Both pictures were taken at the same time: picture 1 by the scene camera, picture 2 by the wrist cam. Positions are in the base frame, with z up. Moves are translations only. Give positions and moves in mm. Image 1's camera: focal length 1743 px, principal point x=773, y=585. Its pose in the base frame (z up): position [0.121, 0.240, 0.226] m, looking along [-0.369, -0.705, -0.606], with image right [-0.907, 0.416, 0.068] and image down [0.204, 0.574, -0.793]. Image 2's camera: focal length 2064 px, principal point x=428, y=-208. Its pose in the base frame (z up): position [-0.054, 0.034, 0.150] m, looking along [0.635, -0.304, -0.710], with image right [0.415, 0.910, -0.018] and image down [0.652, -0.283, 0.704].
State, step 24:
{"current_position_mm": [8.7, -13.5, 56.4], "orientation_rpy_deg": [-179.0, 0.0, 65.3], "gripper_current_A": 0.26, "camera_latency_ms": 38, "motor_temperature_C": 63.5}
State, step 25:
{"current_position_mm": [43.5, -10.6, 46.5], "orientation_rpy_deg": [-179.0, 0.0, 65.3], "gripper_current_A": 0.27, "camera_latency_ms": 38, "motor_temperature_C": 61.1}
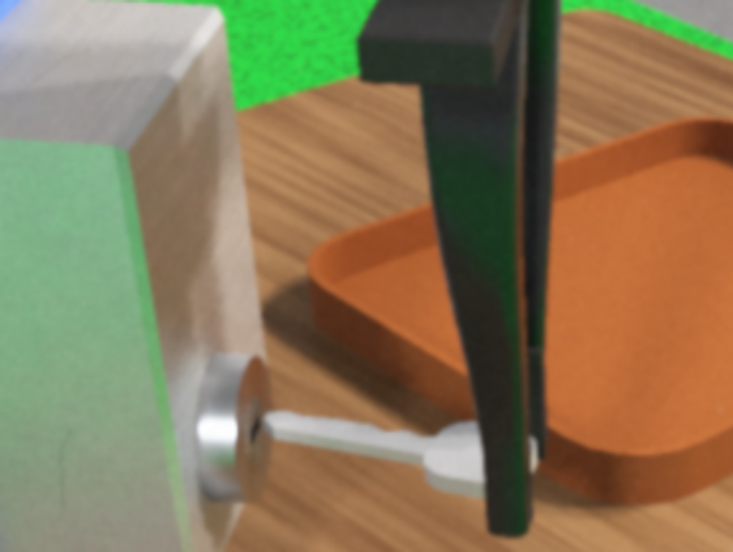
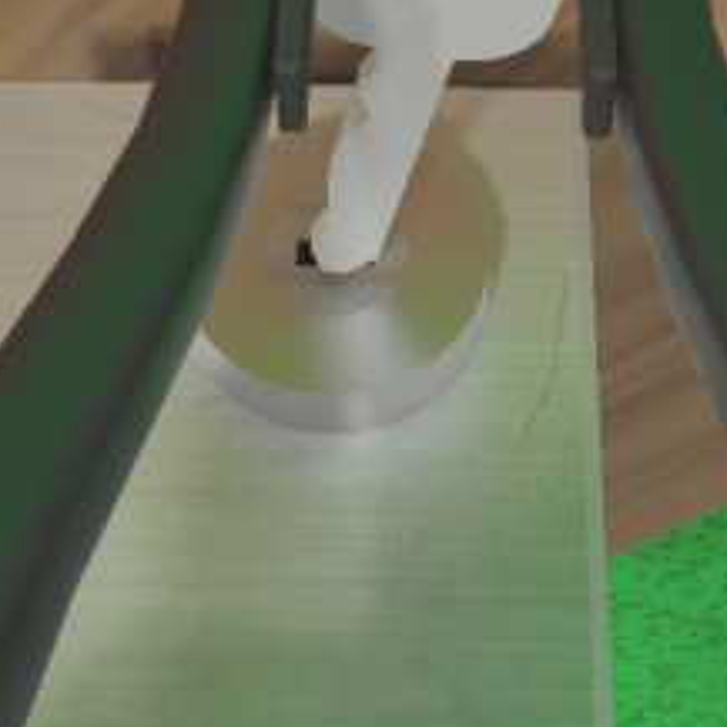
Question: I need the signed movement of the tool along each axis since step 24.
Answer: [34.8, 2.9, -9.9]
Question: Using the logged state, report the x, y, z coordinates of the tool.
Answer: [43.5, -10.6, 46.5]
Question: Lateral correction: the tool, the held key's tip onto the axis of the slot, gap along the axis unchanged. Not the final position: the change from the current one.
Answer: [0.0, -0.1, -2.2]
